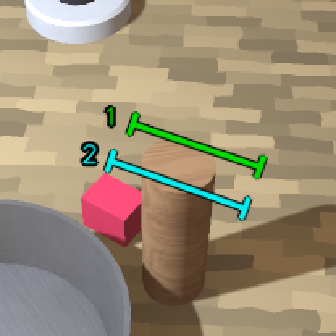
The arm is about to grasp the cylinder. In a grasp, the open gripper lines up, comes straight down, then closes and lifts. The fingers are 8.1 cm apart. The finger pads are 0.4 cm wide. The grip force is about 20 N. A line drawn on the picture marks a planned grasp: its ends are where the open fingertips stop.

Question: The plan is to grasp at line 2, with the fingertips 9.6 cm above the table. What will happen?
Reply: It's held firmly, and lifts cleanly.
